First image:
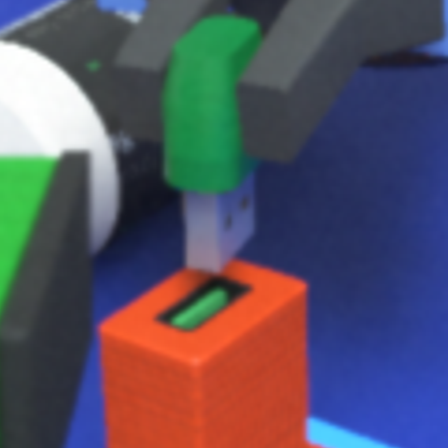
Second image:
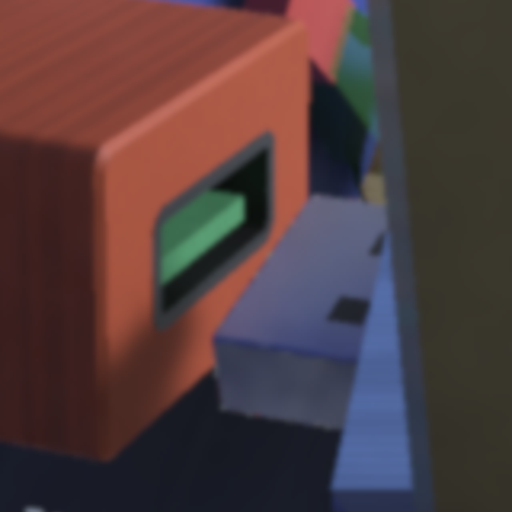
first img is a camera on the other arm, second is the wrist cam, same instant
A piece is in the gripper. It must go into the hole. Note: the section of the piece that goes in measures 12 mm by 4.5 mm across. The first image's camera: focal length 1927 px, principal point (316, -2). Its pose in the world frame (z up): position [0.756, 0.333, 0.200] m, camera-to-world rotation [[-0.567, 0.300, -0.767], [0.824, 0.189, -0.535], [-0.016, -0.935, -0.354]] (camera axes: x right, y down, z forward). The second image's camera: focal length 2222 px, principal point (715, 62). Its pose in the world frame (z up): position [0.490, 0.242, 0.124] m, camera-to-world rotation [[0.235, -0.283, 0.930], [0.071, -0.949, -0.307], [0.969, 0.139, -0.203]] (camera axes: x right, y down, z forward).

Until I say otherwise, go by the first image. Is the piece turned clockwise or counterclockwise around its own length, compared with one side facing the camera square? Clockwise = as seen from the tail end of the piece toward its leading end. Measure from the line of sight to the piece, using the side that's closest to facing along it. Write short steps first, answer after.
Across its leading end, its midline runs from (205, 246) to (237, 252)
Square to the camera, that would run from (203, 250) to (238, 249)
So it's rolled about 24° clockwise
So: clockwise
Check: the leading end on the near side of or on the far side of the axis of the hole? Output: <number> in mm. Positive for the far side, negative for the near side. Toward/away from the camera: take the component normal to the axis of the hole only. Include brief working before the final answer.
The first image: leading end at (221, 249), hole at (204, 303)
The second image: leading end at (266, 297), hole at (216, 226)
Let g be the gap along the axis, d the offset away from the first image's camera, and s the offset to the right in the first image
s ≈ 2.4 mm
In the first image it looks 6.7 mm out along the axis: 0.87 g + 0.49 d = 6.7
In the second image it looks 3.0 mm across the axis (down is positive): 0.89 d - 0.45 s = 3.0
Solving: g = 5.1 mm, d = 4.6 mm
So: 4.6
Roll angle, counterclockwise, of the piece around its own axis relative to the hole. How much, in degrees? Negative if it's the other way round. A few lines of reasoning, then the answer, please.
Across its leading end, its midline runs from (205, 246) to (237, 252)
Matched to the hole, that would run from (207, 244) to (235, 254)
So it's rolled about 14° counterclockwise
So: 14
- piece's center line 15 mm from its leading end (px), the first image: (218, 144)
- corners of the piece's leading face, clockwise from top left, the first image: (223, 226), (254, 231), (218, 274), (186, 268)
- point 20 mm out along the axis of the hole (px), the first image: (198, 161)
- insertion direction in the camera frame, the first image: [0.02, 0.94, 0.35]
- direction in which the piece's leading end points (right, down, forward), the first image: [0.00, 0.93, 0.36]
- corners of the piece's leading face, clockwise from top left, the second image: (309, 191), (318, 263), (219, 411), (207, 336)
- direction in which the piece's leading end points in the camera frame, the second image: [-0.97, -0.12, 0.21]
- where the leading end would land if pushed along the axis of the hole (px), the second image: (170, 281)
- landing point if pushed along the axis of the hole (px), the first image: (222, 284)
